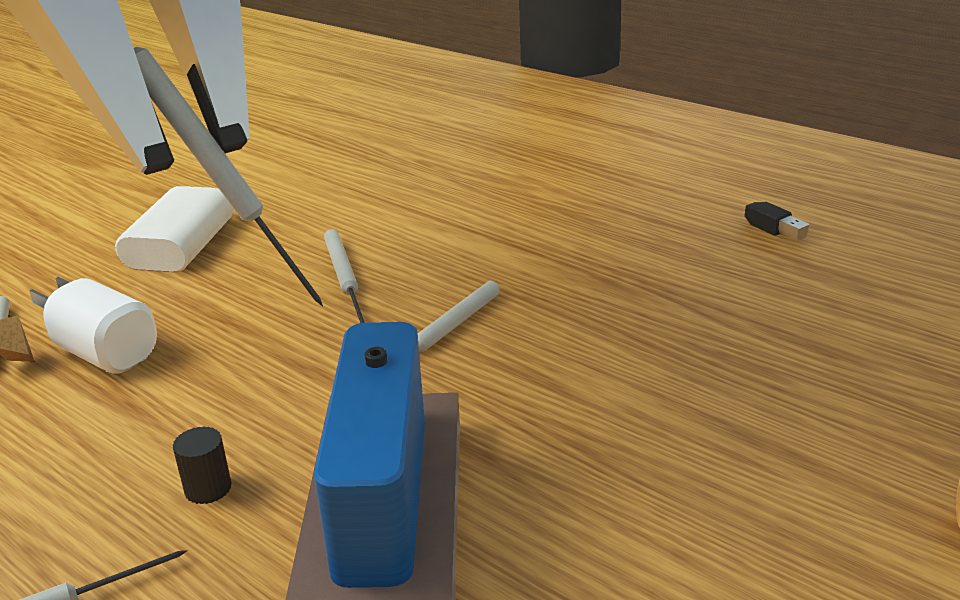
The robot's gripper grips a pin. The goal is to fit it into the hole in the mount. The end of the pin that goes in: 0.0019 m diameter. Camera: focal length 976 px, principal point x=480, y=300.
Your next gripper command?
Tilt the pin's top 29 degrees right and 19 degrees towards the camera, pivoting on its lower end. Move the pin 14.4 mm right and 8.0 mm towards the camera. Then push it straight in.
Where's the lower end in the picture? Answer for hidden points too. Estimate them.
x=322, y=306
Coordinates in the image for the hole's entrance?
x=375, y=352
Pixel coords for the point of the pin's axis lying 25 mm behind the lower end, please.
x=274, y=241
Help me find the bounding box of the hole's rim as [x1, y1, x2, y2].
[369, 348, 381, 355]
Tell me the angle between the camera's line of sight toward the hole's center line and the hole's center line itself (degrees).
57
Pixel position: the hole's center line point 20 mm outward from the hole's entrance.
x=369, y=297
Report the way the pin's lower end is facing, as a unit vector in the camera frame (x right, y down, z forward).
[0.55, 0.79, 0.25]
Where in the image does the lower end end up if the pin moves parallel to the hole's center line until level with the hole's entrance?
x=328, y=344
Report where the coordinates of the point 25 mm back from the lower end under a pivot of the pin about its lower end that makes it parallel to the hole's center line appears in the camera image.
x=312, y=234
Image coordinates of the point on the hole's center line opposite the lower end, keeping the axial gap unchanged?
x=371, y=313
